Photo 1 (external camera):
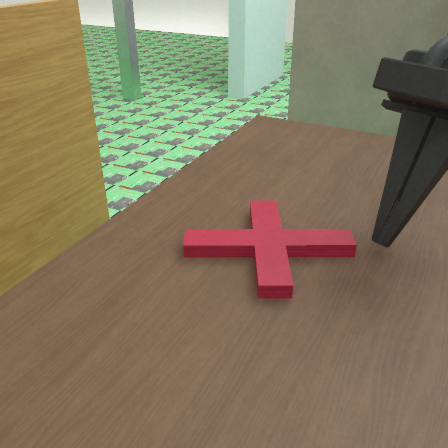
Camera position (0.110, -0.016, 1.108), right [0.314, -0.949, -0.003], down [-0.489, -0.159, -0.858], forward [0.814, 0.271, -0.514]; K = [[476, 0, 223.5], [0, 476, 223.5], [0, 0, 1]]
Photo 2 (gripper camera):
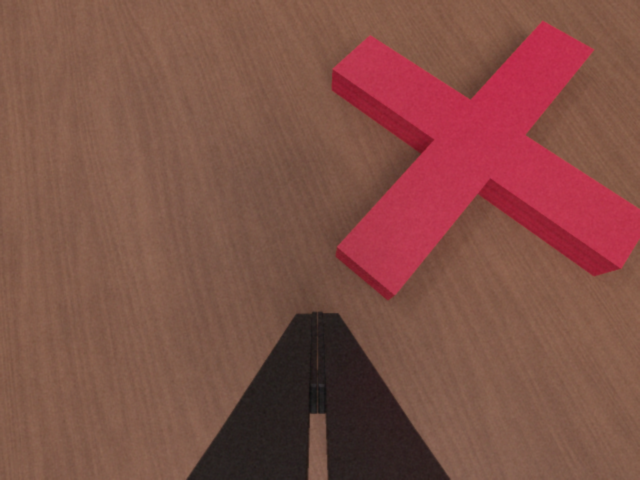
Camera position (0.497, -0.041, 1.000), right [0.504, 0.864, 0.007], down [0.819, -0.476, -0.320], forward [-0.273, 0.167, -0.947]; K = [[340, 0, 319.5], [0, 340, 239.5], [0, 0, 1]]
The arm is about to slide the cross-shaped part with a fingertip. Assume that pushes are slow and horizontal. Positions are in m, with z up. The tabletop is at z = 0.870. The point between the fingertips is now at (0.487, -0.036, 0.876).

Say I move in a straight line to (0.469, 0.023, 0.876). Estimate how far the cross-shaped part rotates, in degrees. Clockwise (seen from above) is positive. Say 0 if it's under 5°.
0
